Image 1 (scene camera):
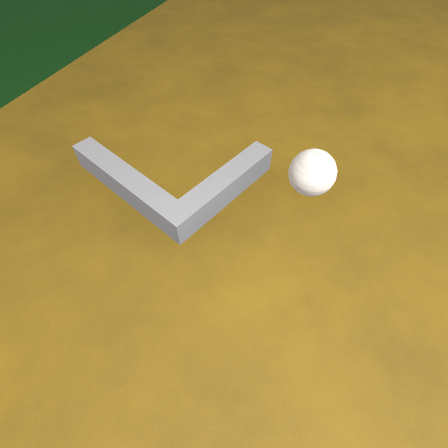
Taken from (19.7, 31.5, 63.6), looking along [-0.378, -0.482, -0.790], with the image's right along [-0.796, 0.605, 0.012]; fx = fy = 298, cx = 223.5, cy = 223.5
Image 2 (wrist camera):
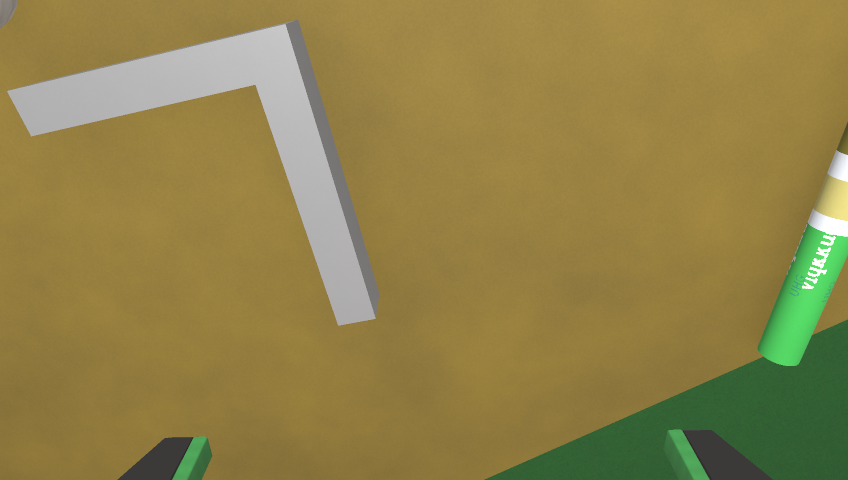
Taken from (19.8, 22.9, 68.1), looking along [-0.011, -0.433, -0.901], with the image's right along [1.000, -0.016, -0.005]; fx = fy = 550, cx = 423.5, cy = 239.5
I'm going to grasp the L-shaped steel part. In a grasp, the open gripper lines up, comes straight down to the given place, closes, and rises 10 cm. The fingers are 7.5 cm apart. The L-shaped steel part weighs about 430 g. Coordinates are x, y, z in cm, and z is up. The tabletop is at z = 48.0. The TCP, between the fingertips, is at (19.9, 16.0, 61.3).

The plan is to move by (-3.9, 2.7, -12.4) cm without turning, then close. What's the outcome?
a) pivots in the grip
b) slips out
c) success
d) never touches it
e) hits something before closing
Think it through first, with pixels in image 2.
Open fingertips: (211, 114) and (425, 109)
Their height above the table: 0.9 cm
Way in: clear.
The fingers overlap it by 1.0 cm from their tips.
Width at the pads: 1.5 cm
Once gripped, the pads press on it about 10° from head-on.
Weight: about 430 g
Center of mass: (249, 143), 2.1 cm horizontally from the middle of where it's gripped
The pads can hold that.
Answer: c
